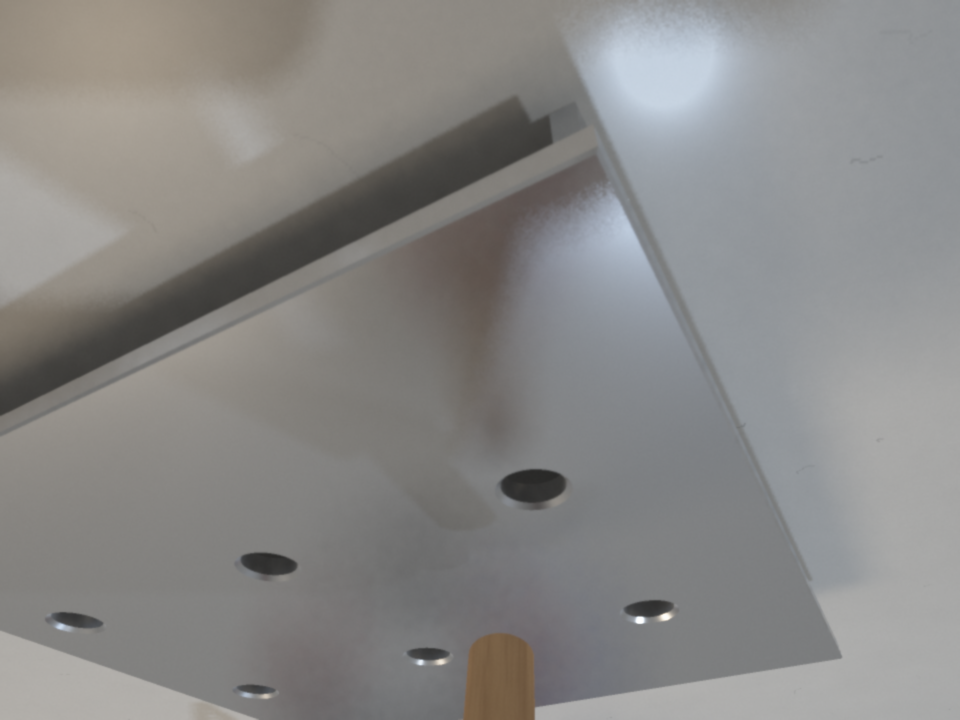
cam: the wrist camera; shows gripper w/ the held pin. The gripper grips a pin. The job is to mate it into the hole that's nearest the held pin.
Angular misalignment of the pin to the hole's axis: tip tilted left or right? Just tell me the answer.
Right
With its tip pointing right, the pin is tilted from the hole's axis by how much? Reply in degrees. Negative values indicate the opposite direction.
1.9
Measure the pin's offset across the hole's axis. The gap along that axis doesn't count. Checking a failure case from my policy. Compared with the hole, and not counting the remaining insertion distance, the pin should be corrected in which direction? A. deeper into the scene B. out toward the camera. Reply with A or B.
B
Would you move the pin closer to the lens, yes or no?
Yes
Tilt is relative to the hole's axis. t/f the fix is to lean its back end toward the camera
false
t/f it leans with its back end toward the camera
true
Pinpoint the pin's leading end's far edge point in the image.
(502, 673)
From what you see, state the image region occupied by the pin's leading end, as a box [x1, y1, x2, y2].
[472, 632, 530, 673]
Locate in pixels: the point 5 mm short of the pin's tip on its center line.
(500, 684)
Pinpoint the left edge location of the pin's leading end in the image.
(472, 653)
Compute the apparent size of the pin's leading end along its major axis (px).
58 px
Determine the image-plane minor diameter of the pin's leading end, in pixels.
41 px
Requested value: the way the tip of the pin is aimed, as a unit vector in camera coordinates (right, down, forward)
[0.05, -0.44, 0.89]
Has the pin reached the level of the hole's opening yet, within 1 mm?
No
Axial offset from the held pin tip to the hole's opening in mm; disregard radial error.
17.6 mm
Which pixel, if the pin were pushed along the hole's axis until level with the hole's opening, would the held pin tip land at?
(498, 540)
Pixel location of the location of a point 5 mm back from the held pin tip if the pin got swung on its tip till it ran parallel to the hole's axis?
(502, 691)
